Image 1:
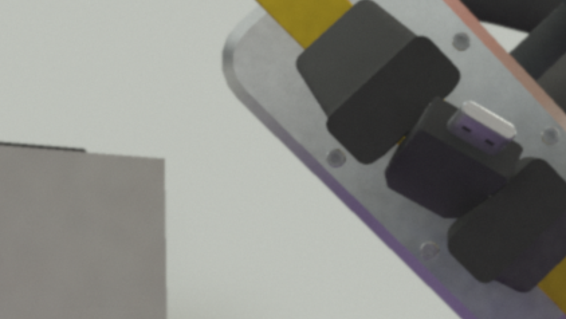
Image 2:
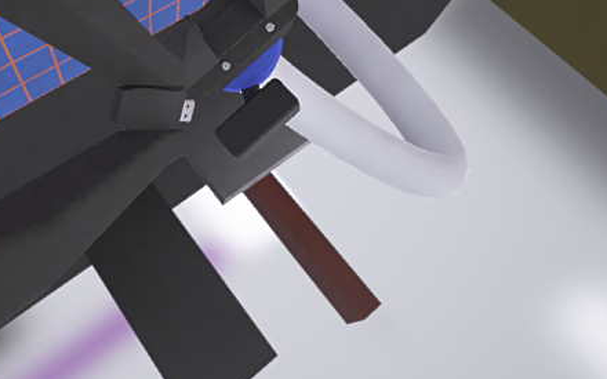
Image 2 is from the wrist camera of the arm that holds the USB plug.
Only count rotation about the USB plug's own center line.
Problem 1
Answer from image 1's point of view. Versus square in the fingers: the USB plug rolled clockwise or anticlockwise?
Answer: anticlockwise
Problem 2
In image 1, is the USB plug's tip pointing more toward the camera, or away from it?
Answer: toward
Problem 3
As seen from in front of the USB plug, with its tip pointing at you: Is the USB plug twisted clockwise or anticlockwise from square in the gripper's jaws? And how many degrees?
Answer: anticlockwise, 17°
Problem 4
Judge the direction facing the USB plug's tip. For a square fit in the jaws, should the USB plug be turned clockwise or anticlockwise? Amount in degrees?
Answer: clockwise, 17°
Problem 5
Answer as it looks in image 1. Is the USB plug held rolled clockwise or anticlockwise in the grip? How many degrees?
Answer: anticlockwise, 17°
